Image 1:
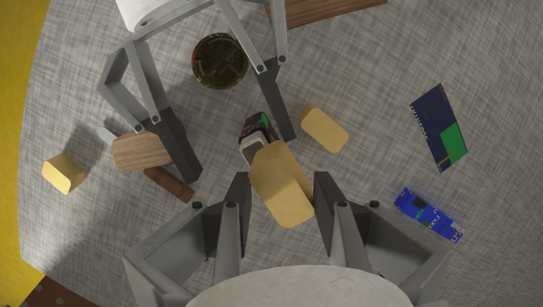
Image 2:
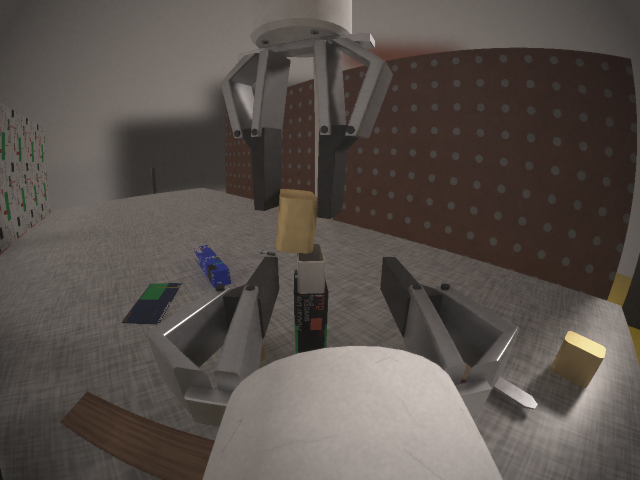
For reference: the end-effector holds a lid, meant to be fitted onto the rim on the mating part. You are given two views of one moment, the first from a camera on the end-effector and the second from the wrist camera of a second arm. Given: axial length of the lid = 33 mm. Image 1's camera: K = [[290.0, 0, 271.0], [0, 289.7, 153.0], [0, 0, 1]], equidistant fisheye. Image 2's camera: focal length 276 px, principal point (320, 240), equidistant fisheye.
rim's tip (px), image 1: (262, 165)
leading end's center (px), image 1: (283, 172)
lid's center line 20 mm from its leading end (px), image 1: (282, 185)
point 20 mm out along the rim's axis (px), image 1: (261, 176)
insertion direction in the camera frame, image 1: [-0.01, -0.30, 0.95]
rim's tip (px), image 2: (310, 251)
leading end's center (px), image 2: (293, 242)
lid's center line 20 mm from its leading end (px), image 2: (295, 213)
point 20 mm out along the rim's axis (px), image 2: (310, 222)
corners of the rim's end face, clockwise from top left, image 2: (297, 243), (320, 243), (326, 262), (297, 262)
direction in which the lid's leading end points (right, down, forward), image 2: [-0.12, 0.95, 0.28]
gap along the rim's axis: 3.7 mm
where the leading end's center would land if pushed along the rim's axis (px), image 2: (293, 247)
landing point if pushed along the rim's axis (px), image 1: (283, 170)

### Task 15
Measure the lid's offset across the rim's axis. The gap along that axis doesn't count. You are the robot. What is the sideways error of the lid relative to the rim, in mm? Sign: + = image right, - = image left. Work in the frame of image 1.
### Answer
+14.3 mm

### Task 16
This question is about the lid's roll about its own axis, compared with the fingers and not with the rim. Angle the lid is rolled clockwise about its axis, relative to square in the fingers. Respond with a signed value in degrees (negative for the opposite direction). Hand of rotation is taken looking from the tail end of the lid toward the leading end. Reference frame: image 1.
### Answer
-32

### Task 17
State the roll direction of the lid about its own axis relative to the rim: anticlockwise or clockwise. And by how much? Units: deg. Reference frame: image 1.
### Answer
4° anticlockwise

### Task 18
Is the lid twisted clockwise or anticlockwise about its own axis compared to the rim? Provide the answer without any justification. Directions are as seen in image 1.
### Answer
anticlockwise

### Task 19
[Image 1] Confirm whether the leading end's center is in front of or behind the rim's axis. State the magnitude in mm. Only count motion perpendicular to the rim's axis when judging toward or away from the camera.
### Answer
4.2 mm behind

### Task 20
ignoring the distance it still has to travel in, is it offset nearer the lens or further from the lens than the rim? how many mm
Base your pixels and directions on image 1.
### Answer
further from the lens, 4.2 mm

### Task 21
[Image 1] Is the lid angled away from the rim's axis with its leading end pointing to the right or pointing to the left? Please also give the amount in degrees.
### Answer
5° right

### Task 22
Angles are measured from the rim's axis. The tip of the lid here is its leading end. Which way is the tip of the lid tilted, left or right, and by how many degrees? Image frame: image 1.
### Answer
Right, 5 degrees

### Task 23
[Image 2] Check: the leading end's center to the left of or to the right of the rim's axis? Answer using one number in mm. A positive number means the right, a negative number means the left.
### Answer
-11.4
